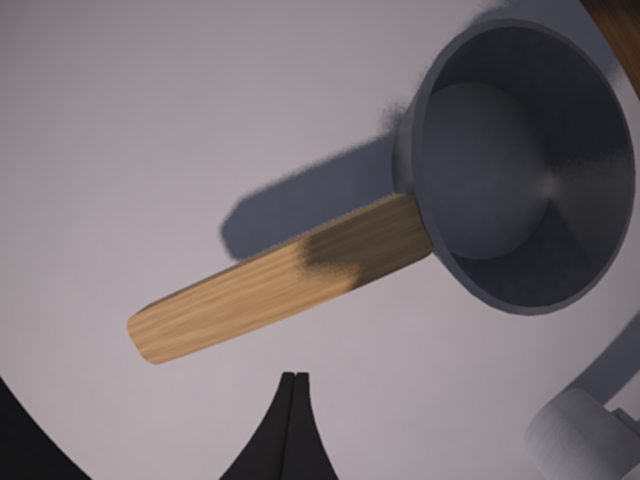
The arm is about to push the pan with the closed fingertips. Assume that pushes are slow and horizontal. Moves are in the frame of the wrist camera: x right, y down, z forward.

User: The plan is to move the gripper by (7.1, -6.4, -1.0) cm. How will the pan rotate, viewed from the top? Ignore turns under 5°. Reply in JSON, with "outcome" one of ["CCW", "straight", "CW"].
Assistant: {"outcome": "straight"}

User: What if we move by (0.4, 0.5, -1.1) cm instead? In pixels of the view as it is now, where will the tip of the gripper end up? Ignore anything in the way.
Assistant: (307, 411)
